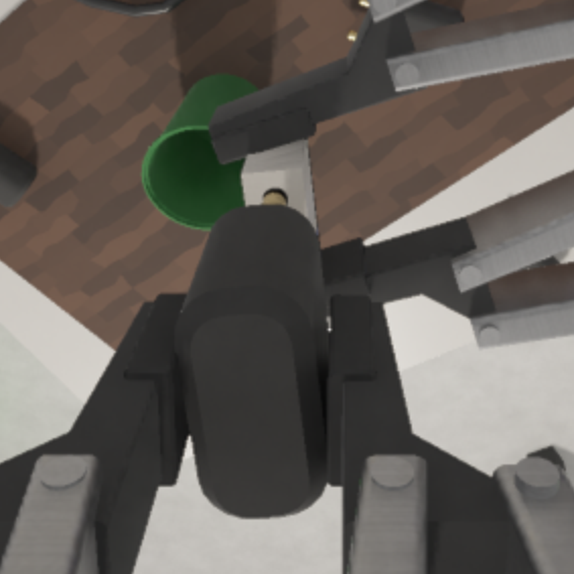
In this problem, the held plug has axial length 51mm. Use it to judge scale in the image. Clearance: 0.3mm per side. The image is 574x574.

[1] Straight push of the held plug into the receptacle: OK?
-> Yes. It's lined up and straight, so guide it straight in.
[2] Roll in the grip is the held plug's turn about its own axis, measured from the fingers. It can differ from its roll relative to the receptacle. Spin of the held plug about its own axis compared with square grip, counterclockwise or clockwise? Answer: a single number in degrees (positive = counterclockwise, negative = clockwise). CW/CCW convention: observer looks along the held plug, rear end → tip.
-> 6
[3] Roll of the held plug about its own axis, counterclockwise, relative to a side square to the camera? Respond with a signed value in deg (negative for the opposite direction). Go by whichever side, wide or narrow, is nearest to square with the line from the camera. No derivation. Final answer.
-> 15
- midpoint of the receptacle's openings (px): [281, 245]
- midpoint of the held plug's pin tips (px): [280, 249]
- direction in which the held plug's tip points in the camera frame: [-0.01, -0.26, 0.96]
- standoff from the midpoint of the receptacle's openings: 2 mm
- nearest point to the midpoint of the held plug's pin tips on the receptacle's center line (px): [280, 249]
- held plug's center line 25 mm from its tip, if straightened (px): [269, 317]
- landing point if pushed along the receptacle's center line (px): [280, 245]
